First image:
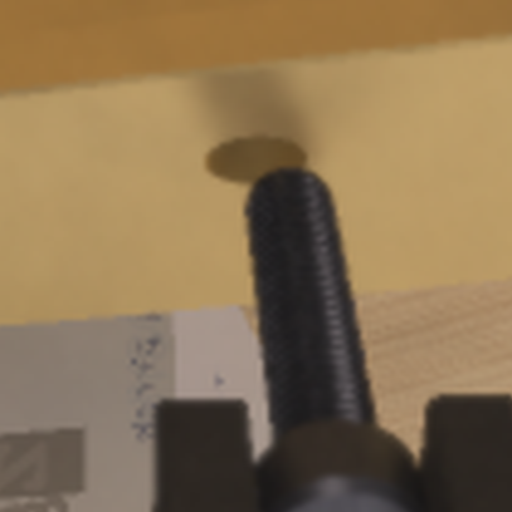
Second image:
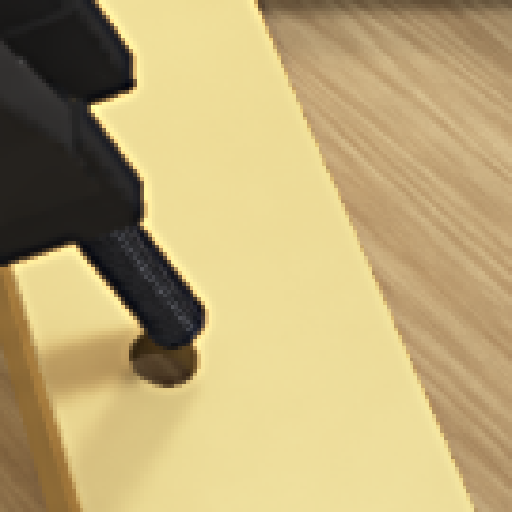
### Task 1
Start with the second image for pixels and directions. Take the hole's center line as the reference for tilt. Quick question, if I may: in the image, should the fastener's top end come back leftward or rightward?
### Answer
It should come back 31° rightward.

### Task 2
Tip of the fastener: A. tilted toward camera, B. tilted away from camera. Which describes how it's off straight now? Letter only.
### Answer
B

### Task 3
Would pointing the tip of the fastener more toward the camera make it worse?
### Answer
No

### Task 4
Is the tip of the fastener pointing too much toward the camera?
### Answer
No

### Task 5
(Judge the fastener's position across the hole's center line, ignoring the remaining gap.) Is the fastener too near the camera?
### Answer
No

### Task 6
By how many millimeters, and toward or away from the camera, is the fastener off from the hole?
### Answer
3 mm away from the camera.

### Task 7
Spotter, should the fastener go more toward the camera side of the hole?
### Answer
Yes

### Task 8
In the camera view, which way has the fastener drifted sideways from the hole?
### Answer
To the right

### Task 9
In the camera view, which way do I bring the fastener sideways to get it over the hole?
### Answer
To the left

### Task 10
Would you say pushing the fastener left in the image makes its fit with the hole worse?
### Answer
No
